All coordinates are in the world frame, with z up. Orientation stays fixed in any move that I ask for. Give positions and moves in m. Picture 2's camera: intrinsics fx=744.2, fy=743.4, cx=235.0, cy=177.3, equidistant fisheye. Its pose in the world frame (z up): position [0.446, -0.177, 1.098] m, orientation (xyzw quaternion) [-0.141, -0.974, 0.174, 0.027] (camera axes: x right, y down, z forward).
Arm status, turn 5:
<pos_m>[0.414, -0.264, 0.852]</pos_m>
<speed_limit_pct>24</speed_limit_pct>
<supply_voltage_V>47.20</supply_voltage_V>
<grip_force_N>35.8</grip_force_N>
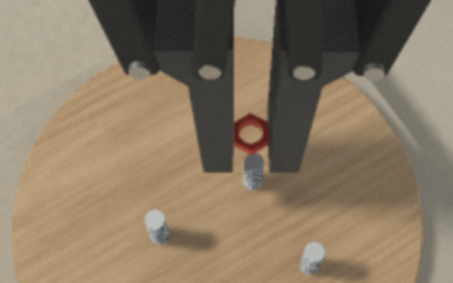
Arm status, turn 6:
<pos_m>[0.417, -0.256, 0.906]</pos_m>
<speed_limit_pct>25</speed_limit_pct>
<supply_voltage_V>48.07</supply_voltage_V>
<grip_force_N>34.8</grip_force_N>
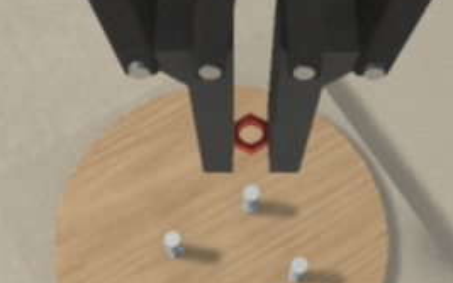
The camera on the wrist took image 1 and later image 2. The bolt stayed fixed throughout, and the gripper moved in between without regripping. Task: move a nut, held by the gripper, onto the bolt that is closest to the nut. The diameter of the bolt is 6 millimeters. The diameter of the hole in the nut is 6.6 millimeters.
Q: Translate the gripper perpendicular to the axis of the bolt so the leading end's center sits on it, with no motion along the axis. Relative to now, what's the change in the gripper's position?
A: [-0.003, -0.003, 0.000]

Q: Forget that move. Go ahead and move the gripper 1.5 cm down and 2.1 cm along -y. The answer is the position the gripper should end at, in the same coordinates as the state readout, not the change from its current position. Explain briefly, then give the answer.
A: Now at [0.417, -0.256, 0.906]
Move by [0.000, -0.021, -0.015]
x: 0.417 + 0.000 = 0.417
y: -0.256 - 0.021 = -0.277
z: 0.906 - 0.015 = 0.891
Answer: [0.417, -0.277, 0.891]
